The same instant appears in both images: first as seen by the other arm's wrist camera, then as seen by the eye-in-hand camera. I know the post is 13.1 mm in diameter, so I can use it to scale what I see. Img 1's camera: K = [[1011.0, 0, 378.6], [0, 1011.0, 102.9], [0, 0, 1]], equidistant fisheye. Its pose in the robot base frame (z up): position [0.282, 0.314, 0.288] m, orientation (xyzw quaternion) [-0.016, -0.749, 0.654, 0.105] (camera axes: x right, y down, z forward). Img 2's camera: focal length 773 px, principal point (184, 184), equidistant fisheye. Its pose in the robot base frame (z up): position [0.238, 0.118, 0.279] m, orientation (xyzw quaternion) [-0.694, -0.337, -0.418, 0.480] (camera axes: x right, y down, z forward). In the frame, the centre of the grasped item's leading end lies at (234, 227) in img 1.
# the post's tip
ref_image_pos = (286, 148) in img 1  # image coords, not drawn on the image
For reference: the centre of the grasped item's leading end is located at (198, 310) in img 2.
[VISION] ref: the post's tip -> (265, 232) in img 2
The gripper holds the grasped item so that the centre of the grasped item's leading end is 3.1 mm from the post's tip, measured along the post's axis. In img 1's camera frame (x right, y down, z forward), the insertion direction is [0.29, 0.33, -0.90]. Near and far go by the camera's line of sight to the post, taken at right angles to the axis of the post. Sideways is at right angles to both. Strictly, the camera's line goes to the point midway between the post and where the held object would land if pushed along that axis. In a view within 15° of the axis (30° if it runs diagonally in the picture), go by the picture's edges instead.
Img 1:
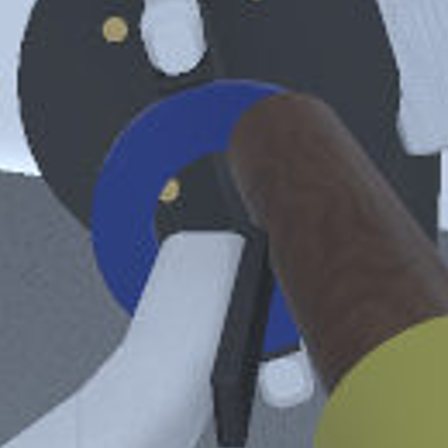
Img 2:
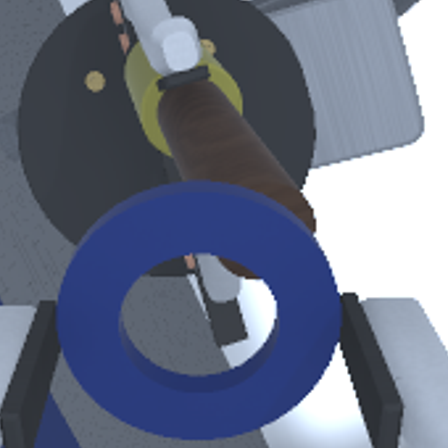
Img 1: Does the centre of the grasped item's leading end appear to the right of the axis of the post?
no
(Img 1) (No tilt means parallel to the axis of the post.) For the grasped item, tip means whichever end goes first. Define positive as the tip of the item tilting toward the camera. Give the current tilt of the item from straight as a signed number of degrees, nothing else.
10
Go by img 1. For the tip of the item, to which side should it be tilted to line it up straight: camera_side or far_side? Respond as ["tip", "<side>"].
["tip", "far_side"]
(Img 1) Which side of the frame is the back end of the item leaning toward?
Right
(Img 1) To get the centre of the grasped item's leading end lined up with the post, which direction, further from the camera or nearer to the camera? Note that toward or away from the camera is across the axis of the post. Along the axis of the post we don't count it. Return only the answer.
nearer
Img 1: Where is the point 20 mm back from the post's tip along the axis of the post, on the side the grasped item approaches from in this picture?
(253, 89)
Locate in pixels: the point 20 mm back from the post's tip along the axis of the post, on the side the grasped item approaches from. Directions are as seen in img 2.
(316, 319)
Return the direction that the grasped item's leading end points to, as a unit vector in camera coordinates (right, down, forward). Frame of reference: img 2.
[0.01, -0.32, 0.95]
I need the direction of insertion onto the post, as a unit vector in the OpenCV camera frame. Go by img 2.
[-0.17, -0.38, 0.91]
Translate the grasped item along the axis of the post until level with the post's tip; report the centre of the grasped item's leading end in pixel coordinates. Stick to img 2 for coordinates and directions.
(194, 297)
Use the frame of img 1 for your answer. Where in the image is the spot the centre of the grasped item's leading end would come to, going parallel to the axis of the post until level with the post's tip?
(239, 239)
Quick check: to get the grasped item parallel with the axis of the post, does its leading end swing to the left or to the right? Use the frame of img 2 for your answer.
left
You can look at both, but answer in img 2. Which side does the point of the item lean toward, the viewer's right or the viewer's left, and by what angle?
The viewer's right, 8°
